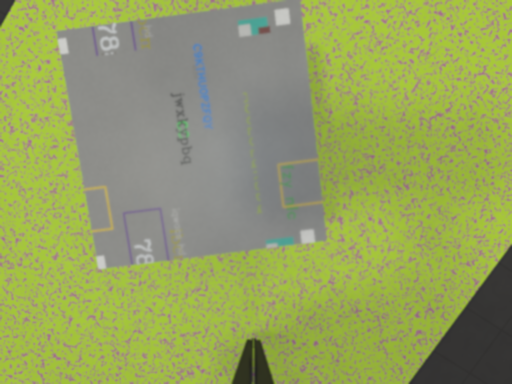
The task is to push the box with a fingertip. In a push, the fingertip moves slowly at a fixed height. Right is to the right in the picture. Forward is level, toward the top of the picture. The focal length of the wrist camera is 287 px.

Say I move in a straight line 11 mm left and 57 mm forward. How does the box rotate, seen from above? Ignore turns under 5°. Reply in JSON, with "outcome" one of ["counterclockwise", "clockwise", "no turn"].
{"outcome": "no turn"}
